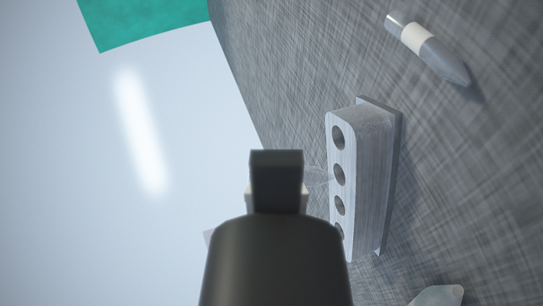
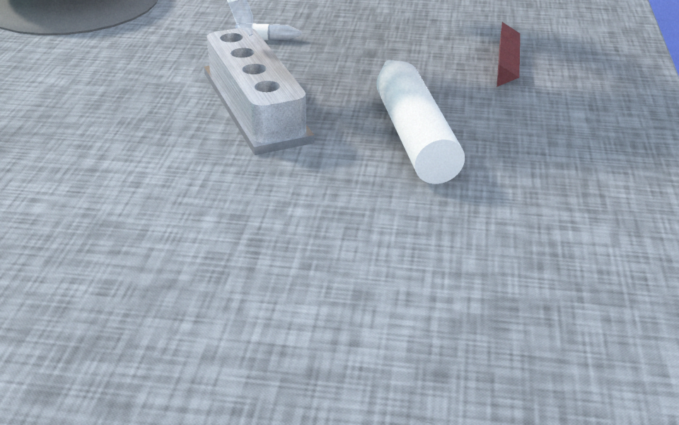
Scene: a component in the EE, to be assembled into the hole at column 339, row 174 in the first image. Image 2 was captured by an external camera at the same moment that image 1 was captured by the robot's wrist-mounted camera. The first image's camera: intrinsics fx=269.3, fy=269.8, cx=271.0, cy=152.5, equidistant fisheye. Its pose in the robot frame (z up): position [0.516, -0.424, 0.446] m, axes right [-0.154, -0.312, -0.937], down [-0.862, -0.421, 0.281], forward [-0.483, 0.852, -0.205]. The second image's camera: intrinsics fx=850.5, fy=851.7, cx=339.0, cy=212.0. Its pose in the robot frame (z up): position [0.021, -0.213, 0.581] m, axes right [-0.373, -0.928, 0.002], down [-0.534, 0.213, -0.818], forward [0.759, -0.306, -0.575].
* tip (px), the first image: (333, 177)
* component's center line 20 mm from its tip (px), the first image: (293, 175)
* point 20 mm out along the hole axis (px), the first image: (304, 187)
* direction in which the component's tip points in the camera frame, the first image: [0.99, 0.06, 0.10]
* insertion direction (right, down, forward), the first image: [0.94, -0.28, 0.20]
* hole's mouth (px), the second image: (242, 52)
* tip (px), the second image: (250, 35)
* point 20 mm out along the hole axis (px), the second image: (240, 17)
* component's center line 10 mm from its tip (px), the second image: (243, 17)
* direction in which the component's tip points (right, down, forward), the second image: [0.32, 0.85, 0.42]
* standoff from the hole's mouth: 7 mm
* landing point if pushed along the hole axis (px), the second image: (251, 47)
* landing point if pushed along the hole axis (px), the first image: (345, 172)
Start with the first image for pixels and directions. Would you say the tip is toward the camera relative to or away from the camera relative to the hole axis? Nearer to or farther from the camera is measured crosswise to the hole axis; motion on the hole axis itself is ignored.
toward
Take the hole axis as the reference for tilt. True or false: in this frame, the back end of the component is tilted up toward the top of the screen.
True
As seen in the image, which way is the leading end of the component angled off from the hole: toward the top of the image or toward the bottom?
bottom
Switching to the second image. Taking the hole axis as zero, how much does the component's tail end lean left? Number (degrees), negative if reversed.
18
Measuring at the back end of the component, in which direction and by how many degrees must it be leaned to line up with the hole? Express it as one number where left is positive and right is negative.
-18°
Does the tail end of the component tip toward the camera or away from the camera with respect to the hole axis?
away
